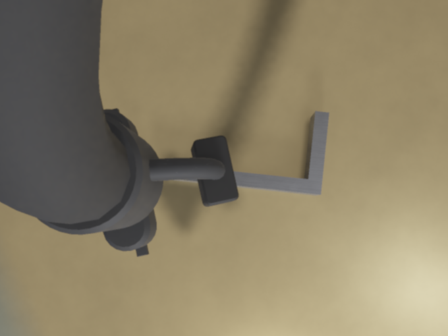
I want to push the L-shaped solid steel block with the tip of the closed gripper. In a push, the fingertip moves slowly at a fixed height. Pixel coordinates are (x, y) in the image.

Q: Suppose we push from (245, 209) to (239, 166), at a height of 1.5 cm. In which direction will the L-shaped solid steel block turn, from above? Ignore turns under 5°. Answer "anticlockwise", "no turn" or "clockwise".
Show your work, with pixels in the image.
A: In the image, it goes mostly up.
The center of mass is at (263, 170).
The push's line passes left of the center of mass.
Pushing up, left of the center of mass, turns it clockwise.
Answer: clockwise
